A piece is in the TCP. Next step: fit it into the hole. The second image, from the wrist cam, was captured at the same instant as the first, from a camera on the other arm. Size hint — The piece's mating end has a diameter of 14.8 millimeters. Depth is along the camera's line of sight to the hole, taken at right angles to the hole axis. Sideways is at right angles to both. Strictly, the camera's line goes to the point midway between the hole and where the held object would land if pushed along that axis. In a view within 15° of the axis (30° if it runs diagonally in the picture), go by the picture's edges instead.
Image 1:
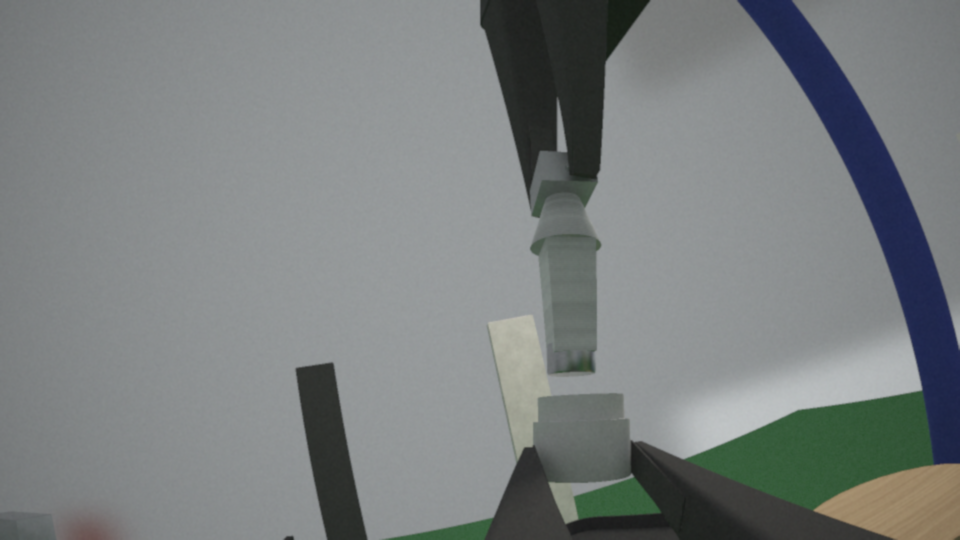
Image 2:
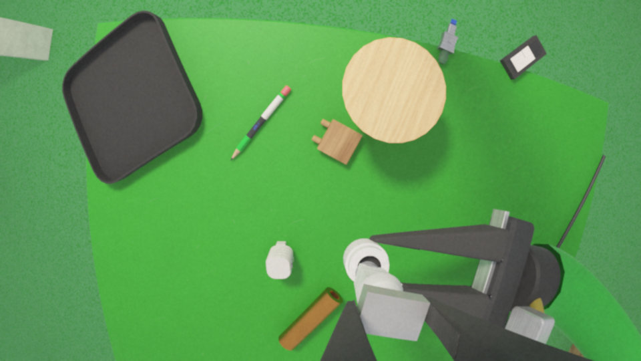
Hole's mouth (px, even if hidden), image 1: [580, 396]
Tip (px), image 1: [571, 374]
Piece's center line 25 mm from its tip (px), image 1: [568, 294]
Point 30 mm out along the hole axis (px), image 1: [576, 298]
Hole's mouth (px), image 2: [369, 267]
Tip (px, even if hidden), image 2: [367, 272]
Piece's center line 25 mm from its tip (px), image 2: [374, 285]
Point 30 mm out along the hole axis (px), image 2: [378, 281]
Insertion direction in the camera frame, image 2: [-0.02, 0.00, 1.00]
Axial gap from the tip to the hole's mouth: 6.8 mm
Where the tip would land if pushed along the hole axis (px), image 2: [365, 269]
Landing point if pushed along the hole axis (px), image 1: [572, 397]

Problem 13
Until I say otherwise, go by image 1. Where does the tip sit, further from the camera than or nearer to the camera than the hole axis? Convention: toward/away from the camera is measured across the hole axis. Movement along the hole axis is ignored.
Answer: Further

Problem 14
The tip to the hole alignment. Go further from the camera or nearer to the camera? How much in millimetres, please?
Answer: 1.5 mm nearer
